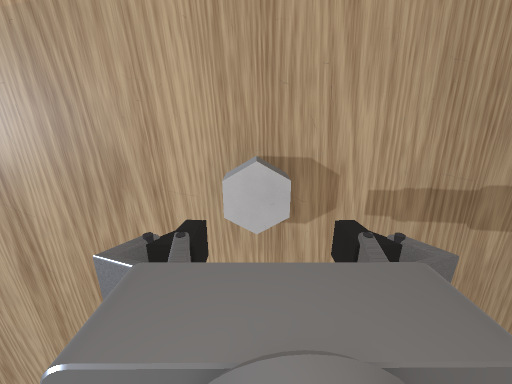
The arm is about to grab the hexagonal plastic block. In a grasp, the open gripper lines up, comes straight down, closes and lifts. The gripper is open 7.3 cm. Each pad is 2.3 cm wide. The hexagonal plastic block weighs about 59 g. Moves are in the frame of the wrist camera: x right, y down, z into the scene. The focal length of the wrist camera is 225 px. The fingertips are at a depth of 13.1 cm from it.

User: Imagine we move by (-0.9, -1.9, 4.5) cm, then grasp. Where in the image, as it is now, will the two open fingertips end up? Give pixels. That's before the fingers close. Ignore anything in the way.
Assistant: (208, 201) and (301, 202)

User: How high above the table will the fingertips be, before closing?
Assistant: 2.9 cm

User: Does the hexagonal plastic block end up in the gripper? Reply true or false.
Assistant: false
